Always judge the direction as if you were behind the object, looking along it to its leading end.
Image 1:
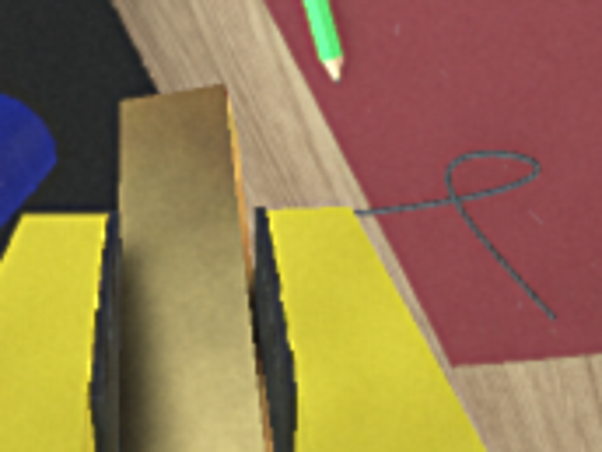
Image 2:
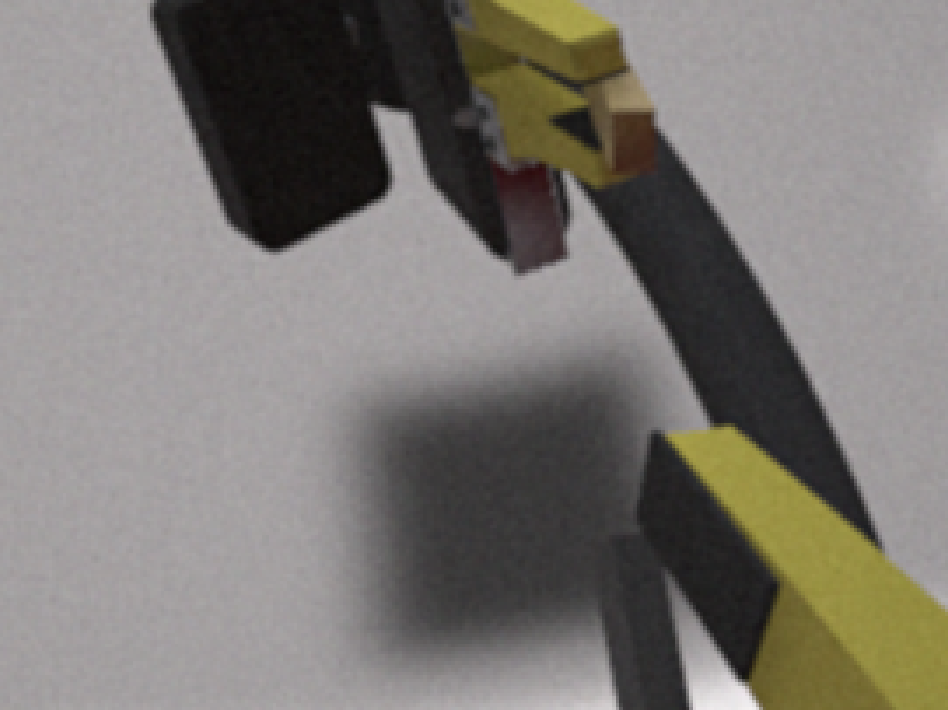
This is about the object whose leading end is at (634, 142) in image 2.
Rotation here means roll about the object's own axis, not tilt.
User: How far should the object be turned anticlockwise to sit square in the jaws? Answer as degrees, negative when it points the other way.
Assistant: -10.6
